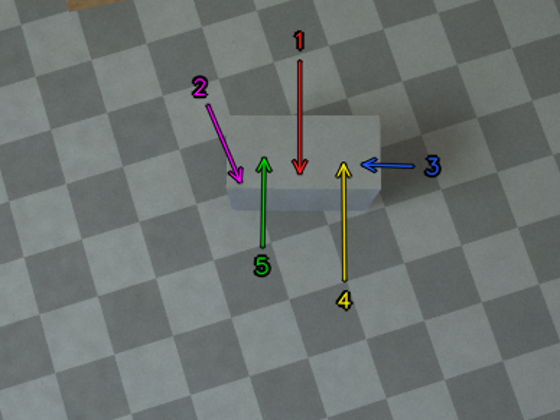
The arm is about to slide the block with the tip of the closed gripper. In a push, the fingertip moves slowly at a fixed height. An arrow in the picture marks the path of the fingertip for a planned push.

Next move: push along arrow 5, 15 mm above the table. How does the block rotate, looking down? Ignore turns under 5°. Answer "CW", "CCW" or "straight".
CW
